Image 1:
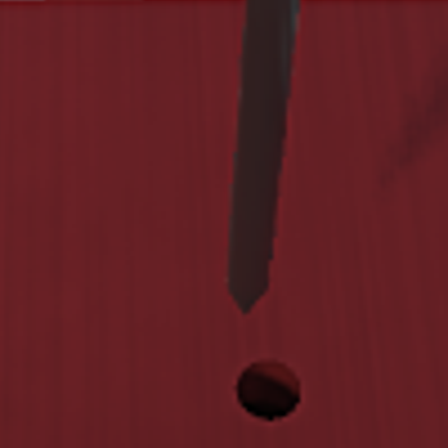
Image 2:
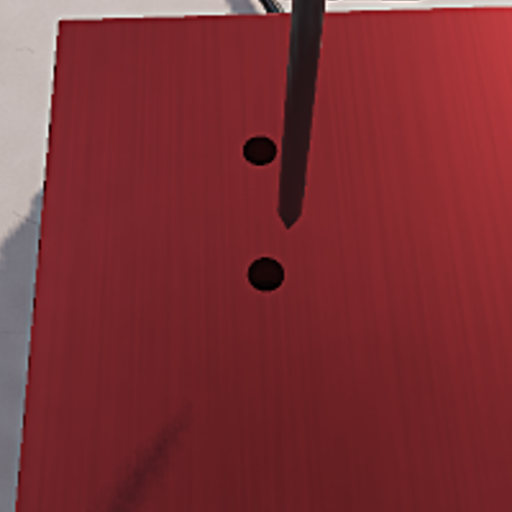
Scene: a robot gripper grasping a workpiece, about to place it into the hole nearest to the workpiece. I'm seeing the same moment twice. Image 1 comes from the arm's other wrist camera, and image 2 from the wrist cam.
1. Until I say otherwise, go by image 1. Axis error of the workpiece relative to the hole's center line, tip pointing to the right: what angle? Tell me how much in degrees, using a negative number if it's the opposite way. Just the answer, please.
1
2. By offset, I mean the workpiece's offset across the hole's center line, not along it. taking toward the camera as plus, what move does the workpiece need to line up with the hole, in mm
-0.7 mm
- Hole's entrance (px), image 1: (268, 389)
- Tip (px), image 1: (244, 311)
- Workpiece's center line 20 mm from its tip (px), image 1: (256, 173)
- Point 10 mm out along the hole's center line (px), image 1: (277, 333)
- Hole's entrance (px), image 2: (266, 274)
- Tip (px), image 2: (288, 227)
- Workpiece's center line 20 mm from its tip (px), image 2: (295, 149)
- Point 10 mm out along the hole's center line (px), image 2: (266, 242)
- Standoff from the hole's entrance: 13.9 mm
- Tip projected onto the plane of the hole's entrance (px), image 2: (285, 272)
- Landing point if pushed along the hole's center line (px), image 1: (234, 392)
